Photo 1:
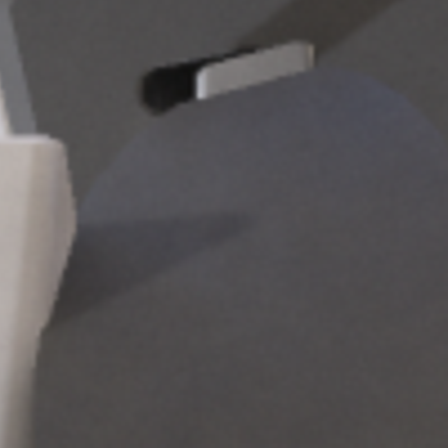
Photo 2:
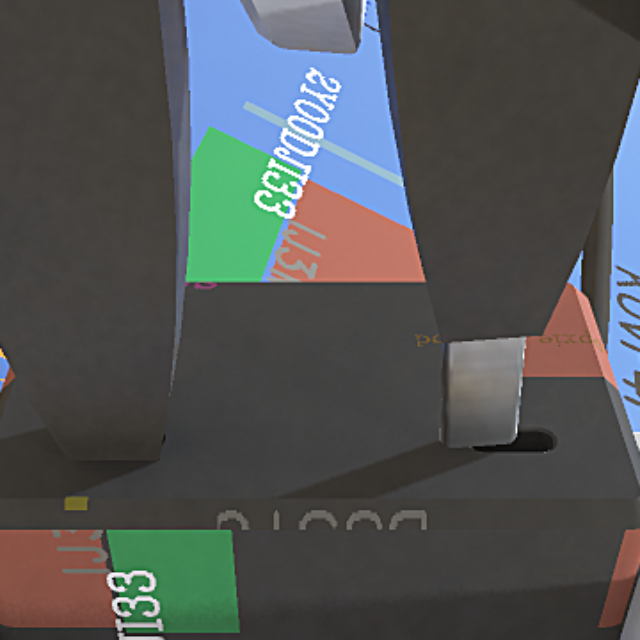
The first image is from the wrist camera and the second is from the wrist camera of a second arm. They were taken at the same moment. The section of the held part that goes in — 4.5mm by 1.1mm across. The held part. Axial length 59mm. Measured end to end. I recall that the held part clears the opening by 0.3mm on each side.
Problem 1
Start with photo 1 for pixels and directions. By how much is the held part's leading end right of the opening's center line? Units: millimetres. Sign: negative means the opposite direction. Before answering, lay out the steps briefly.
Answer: Tip at (257, 66), opening at (206, 82)
Gap along the axis ≈ 0.3 mm
Pushed straight in, it lands at (257, 64)
Its miss has a component of 48.6 px right
Scale that way ≈ 26.57 px/mm
Offset = 48.6 / 26.57 = 1.8 mm
Final answer: 1.8

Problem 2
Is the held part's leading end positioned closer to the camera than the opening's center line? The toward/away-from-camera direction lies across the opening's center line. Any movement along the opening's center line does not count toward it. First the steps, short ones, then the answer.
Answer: Photo 1: tip at (257, 66), opening at (206, 82)
Photo 2: tip at (478, 439), opening at (511, 439)
Let g be the gap along the axis, d the offset away from photo 1's camera, and s the offset to the right in photo 1
s ≈ 1.8 mm
In photo 1 it looks -0.9 mm out along the axis: 0.27 g + 0.96 d - 0.03 s = -0.9
In photo 2 it looks -0.4 mm out along the axis: 0.72 g + 0.69 d + 0.04 s = -0.4
Solving: g = 0.3 mm, d = -1.0 mm
Final answer: Yes

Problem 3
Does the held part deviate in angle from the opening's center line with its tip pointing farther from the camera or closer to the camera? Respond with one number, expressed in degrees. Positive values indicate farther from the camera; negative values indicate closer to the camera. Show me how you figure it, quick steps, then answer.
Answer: Tip at (257, 66)
30 mm back along its center line: (292, 355)
If it were straight, that would be at (234, 368)
The difference has a component of 19.0 px closer to the camera
At about 36.19 px/mm, that's 19.0 / 36.19 = 0.5 mm
Its back end leans asin(0.5 / 30) = 1° that way, so its tip points farther from the camera
Final answer: 1

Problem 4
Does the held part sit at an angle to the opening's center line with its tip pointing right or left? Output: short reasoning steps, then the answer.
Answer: Tip at (257, 66)
30 mm back along its center line: (292, 355)
If it were straight, that would be at (234, 368)
The difference has a component of 56.3 px right
At about 38.28 px/mm, that's 56.3 / 38.28 = 1.5 mm
Its back end leans asin(1.5 / 30) = 3° that way, so its tip points left
Final answer: Left
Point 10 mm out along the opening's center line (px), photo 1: (195, 161)
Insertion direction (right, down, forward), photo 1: [0.03, -0.19, 0.98]
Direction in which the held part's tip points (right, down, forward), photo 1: [-0.02, -0.18, 0.98]
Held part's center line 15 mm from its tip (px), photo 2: (491, 224)
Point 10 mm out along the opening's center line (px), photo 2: (533, 305)
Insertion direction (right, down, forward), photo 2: [0.00, 0.78, 0.63]
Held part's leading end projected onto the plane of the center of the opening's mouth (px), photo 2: (477, 443)

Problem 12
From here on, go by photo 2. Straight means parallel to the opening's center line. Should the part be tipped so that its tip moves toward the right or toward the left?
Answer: Its tip should move toward the left.

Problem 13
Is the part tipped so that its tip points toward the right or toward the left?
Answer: Its tip points toward the right.
